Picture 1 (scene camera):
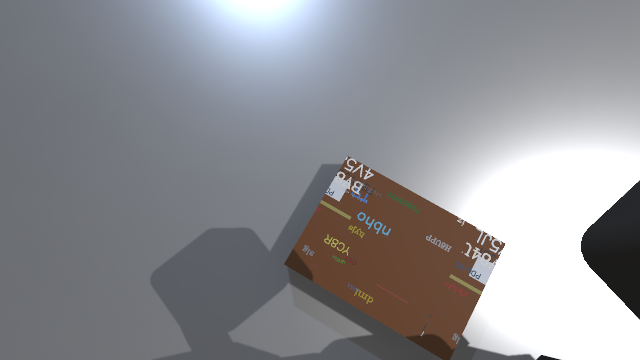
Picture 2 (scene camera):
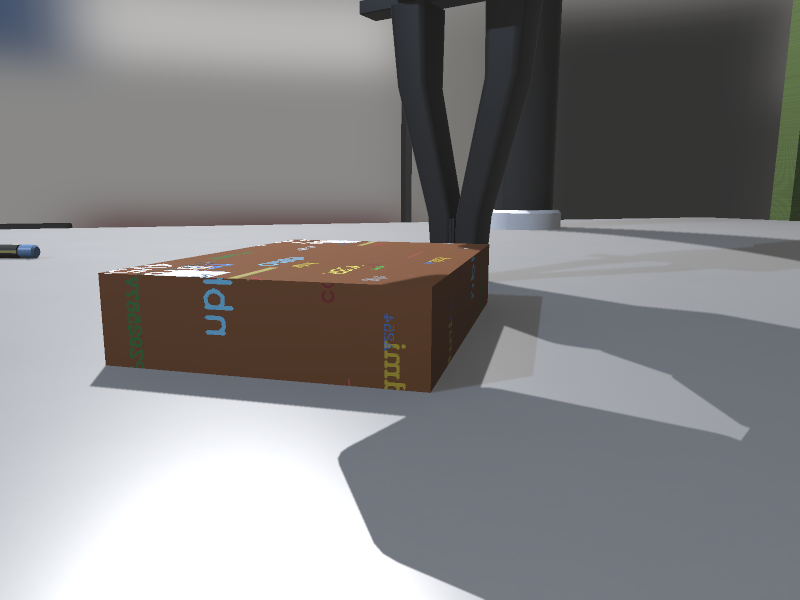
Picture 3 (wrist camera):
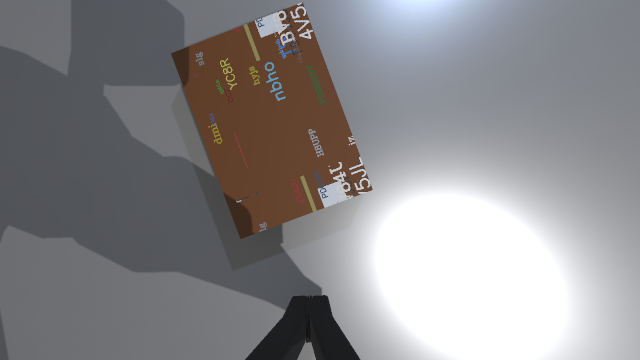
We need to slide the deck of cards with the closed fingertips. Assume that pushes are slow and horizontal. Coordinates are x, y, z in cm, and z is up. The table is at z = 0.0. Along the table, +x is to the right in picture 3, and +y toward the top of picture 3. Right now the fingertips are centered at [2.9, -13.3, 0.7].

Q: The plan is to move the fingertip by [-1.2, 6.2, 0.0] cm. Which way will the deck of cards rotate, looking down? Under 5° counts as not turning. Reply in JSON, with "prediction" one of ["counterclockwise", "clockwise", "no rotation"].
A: {"prediction": "no rotation"}

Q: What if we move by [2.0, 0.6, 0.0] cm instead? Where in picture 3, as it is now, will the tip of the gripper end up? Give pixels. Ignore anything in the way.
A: [347, 297]

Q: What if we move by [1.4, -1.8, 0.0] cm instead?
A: [336, 342]

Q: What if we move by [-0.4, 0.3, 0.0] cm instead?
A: [303, 303]

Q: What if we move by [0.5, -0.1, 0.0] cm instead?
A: [319, 310]

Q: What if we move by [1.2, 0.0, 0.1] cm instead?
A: [331, 309]
